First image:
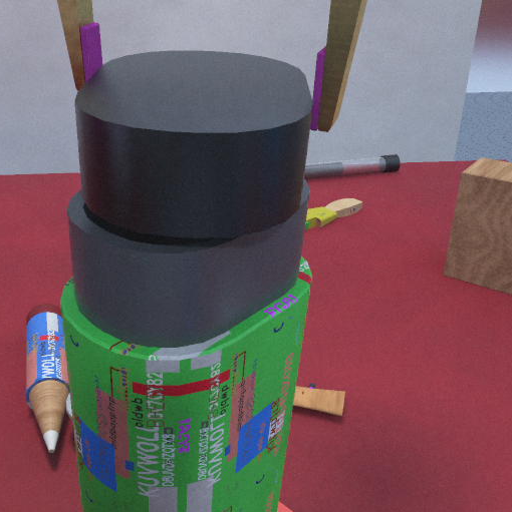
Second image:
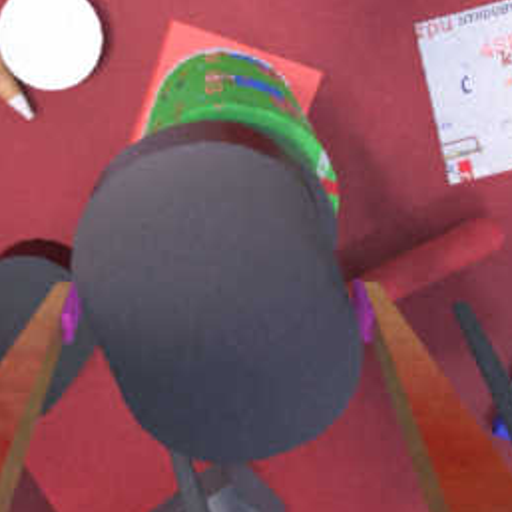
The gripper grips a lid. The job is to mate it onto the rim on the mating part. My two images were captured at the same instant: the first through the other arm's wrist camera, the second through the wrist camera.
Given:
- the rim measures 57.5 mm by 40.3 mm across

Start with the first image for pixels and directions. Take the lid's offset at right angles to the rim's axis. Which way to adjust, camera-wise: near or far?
Near.

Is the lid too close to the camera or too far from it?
Too far

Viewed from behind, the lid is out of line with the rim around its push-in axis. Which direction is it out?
Counterclockwise

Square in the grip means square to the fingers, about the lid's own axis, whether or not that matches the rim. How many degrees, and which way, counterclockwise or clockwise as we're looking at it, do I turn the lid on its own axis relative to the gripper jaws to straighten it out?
20 degrees clockwise

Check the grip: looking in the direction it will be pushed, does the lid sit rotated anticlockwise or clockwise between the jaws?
It sits rotated anticlockwise between the jaws.
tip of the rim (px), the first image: (193,194)
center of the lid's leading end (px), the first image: (196,172)
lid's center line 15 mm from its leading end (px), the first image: (197,106)
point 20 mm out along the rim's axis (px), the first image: (196,105)
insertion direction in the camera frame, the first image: [-0.03, 0.85, 0.52]
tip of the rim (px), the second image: (221,278)
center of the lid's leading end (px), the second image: (218,273)
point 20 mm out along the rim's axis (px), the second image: (224,316)
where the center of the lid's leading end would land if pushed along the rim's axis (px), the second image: (218,266)
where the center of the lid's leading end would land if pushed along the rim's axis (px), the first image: (195,189)
